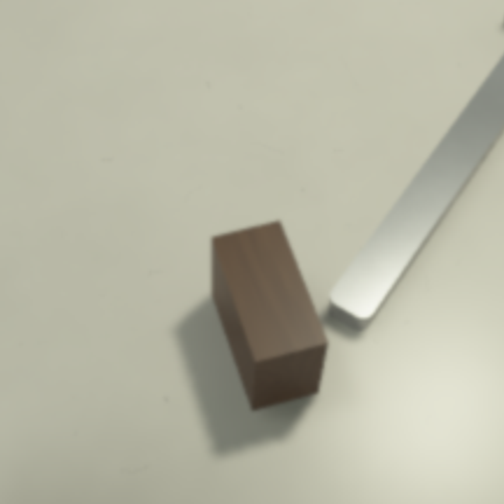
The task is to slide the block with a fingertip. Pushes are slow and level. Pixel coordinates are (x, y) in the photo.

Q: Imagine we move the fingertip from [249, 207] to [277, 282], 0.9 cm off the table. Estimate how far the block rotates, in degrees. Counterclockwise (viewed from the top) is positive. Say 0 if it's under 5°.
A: -10
